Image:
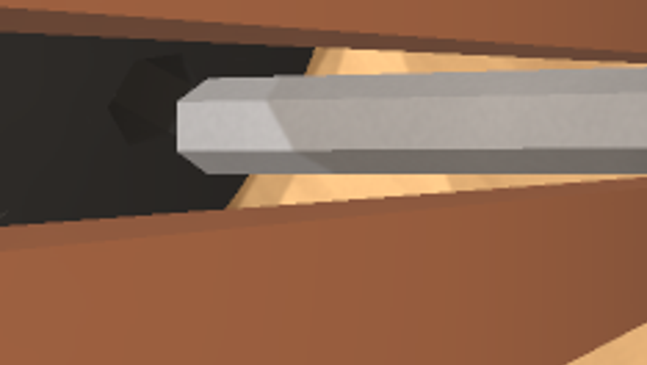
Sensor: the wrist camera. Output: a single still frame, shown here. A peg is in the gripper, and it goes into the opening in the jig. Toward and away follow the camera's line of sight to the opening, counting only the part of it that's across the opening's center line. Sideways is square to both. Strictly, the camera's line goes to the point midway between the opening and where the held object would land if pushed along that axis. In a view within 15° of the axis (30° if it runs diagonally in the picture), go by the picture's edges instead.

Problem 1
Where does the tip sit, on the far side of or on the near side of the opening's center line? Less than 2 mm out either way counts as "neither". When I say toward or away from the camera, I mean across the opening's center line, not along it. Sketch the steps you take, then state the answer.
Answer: Tip at (204, 126), opening at (155, 98)
Gap along the axis ≈ 8.6 mm
Pushed straight in, it lands at (148, 94)
Its miss has a component of 8.7 px to the near side
Scale that way ≈ 8.5 px/mm
Offset = 8.7 / 8.5 = 1.0 mm
So: neither

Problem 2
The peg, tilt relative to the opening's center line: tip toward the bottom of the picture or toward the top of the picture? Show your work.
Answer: Tip at (204, 126)
30 mm back along its center line: (483, 122)
If it were straight, that would be at (430, 250)
The difference has a component of 138.9 px toward the top of the picture
At about 12.05 px/mm, that's 138.9 / 12.05 = 11.5 mm
Its back end leans asin(11.5 / 30) = 23° that way, so its tip points toward the bottom of the picture
So: down

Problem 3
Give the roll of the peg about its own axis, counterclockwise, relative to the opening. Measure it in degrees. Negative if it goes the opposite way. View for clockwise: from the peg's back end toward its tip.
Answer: +18
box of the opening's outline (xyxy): [109, 53, 199, 144]
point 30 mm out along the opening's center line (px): (368, 216)
